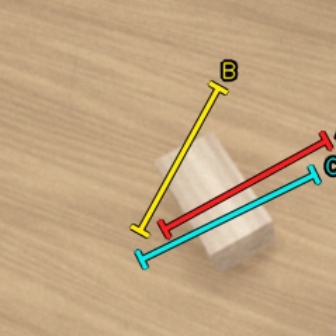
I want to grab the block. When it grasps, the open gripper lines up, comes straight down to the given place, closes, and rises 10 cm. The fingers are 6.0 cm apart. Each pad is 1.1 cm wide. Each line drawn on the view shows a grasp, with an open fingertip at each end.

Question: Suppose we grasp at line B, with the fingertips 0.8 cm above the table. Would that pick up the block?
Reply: No
